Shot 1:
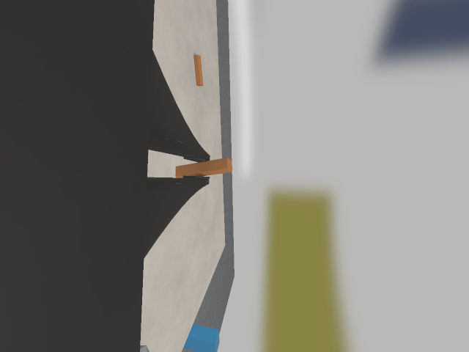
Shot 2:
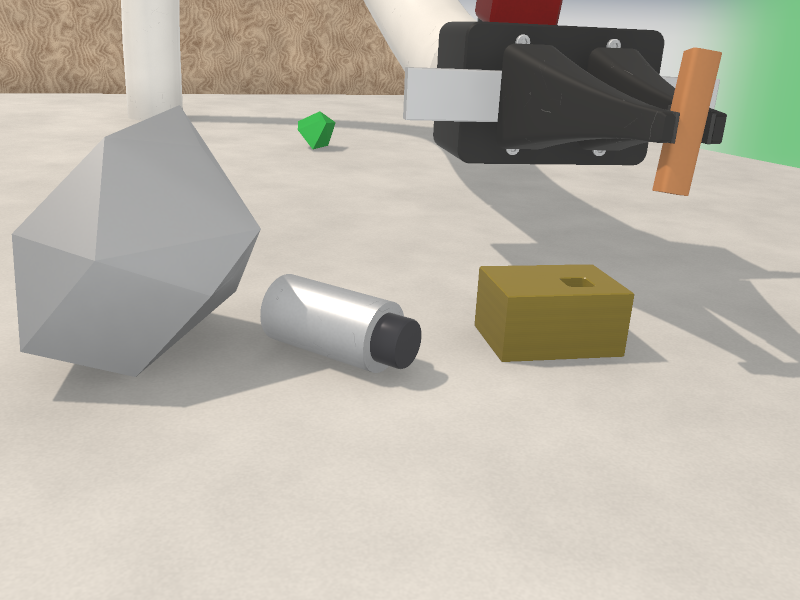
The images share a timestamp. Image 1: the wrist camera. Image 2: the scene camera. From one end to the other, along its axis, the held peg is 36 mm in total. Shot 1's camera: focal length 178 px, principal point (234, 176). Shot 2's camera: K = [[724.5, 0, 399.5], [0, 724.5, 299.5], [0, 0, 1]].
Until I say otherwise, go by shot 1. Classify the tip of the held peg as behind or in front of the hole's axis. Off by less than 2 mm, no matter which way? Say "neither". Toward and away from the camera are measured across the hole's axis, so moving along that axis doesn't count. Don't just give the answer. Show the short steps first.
Shot 1: tip at (179, 172), hole at (130, 198)
Shot 2: tip at (669, 193), hole at (577, 281)
Let g be the gap along the axis, d the offset away from shot 1's camera, and s the offset downward in shot 1
s ≈ -18.3 mm
In shot 1 it looks 25.4 mm out along the axis: 0.75 g + 0.66 d + 0.06 s = 25.4
In shot 2 it looks 26.0 mm out along the axis: 0.95 g - 0.28 d - 0.12 s = 26.0
Solving: g = 27.6 mm, d = 8.7 mm
So: behind

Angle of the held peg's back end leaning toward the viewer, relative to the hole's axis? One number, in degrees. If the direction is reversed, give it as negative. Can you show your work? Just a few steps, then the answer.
Tip at (179, 172)
30 mm back along its center line: (220, 166)
If it were straight, that would be at (223, 174)
The difference has a component of 2.2 px toward the viewer
At about 0.47 px/mm, that's 2.2 / 0.47 = 4.7 mm
Its back end leans asin(4.7 / 30) = 9° that way, so its tip points away from the viewer
So: +9

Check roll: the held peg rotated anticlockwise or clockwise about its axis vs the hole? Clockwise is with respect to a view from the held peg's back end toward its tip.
clockwise

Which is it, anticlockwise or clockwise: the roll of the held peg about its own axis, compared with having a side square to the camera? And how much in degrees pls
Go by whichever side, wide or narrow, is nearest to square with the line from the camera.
18 degrees clockwise
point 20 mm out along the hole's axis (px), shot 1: (158, 200)
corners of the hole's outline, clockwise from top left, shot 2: (558, 277), (584, 277), (596, 286), (569, 287)
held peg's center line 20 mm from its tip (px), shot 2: (687, 115)
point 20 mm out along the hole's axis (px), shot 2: (586, 212)
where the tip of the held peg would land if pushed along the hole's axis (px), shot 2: (652, 292)
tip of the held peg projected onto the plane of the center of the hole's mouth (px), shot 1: (142, 171)
